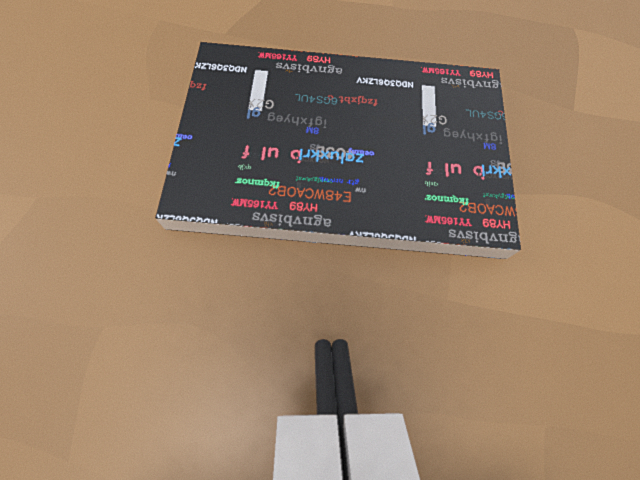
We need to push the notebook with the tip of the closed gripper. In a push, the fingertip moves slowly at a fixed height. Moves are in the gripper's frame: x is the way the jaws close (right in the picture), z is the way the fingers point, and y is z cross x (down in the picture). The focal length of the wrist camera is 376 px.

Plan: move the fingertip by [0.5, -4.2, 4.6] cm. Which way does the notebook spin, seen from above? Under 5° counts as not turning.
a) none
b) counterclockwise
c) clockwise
a

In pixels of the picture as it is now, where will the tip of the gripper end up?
[339, 195]

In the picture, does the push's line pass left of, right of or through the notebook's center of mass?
Through it
